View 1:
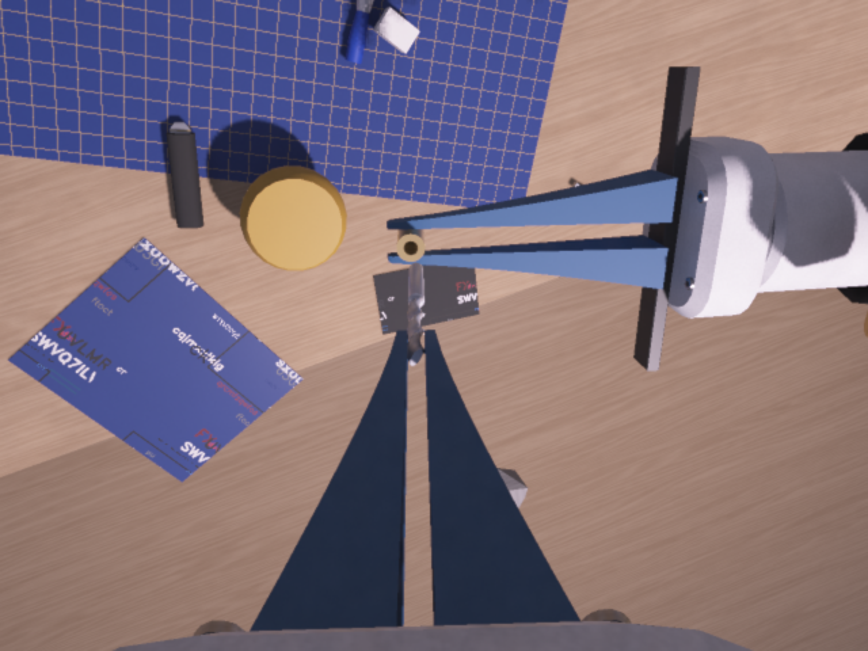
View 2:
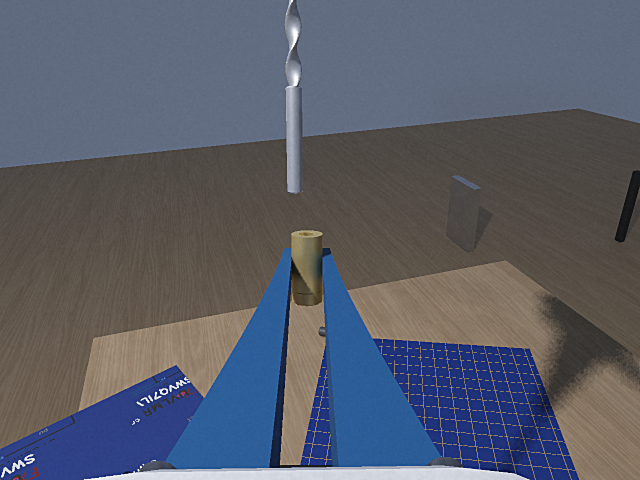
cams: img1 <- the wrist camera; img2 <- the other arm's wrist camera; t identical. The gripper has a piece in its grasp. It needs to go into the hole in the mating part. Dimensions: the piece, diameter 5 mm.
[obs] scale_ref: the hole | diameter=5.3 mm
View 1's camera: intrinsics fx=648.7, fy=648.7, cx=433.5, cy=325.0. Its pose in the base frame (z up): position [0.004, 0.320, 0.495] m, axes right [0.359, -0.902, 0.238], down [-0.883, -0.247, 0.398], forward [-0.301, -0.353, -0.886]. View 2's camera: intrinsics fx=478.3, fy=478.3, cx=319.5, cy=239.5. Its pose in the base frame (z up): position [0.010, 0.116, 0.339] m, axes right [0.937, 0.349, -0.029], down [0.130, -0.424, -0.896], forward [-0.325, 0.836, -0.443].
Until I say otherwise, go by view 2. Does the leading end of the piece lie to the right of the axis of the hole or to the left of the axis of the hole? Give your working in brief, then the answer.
Leading end at (295, 192), hole at (306, 233)
Gap along the axis ≈ 14.1 mm
Pushed straight in, it lands at (295, 235)
Its miss has a component of 11.3 px left
Scale that way ≈ 2.99 px/mm
Offset = 11.3 / 2.99 = 3.8 mm
Answer: left

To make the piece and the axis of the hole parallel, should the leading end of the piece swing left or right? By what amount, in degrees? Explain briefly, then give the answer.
Leading end at (295, 192)
50 mm back along its center line: (293, 27)
If it were straight, that would be at (293, 27)
The difference has a component of 0.0 px right
At about 3.34 px/mm, that's 0.0 / 3.34 = 0.0 mm
Its tail end leans asin(0.0 / 50) = 0° that way
Answer: 0°

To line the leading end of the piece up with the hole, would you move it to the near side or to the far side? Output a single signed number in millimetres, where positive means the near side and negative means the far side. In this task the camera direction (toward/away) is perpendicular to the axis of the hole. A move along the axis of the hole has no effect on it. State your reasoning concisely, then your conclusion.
View 2: leading end at (295, 192), hole at (306, 233)
View 1: leading end at (415, 269), hole at (410, 248)
Let g be the gap along the axis, d the offset away from view 2's camera, and s the offset to the right in view 2
s ≈ -3.8 mm
In view 2 it looks 13.3 mm out along the axis: 0.97 g + 0.23 d = 13.3
In view 1 it looks 2.0 mm across the axis (right is positive): -1.0 d - 0.06 s = 2.0
Solving: g = 14.1 mm, d = -1.8 mm
Answer: -1.8
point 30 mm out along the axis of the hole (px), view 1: (410, 272)
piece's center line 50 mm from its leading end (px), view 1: (416, 322)
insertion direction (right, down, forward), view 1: [-0.03, -0.38, 0.93]
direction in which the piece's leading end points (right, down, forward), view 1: [-0.03, -0.38, 0.93]
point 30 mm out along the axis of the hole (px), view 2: (306, 142)
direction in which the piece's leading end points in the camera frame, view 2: [0.00, 0.97, 0.24]
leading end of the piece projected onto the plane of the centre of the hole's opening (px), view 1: (415, 257)

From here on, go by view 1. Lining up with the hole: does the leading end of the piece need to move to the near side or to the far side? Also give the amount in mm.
near side, 3.7 mm

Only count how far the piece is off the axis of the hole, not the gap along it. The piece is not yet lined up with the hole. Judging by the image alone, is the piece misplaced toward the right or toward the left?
Toward the right

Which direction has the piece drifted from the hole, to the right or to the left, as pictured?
It has drifted to the right.
